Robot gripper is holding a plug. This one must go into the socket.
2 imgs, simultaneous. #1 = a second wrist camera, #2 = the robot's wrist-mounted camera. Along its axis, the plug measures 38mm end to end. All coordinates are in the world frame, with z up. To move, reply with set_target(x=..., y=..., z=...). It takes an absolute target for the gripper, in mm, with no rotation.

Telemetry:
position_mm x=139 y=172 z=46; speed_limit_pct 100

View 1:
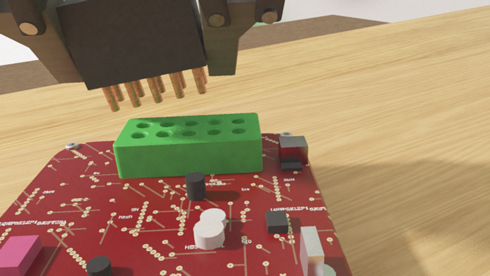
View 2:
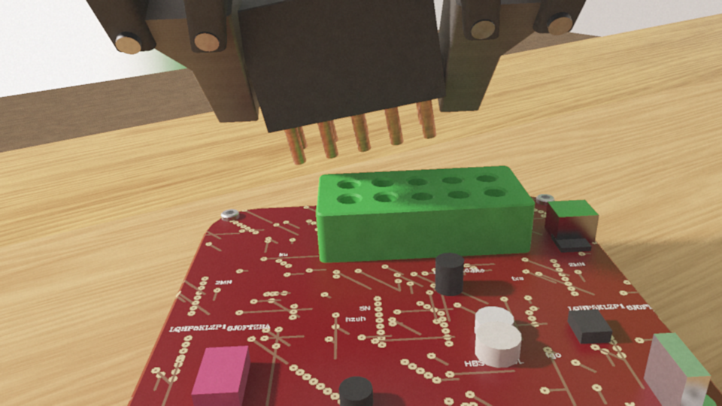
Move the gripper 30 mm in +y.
set_target(x=139, y=202, z=46)

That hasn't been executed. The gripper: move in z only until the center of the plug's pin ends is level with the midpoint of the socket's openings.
set_target(x=139, y=172, z=40)
